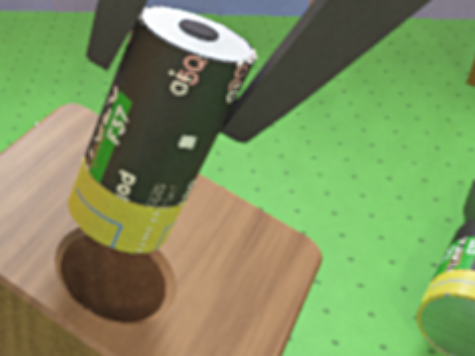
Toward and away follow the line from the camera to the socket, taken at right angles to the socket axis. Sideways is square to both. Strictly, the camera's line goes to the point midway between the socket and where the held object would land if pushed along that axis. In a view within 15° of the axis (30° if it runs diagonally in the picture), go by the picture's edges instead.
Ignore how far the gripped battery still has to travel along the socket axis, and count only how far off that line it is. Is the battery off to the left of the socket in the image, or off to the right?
It's off to the left.
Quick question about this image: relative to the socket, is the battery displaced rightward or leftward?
It's displaced leftward.
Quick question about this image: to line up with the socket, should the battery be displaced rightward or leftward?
It should be displaced rightward.
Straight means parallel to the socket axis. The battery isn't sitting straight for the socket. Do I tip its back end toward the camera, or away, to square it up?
Toward
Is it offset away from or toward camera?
Away
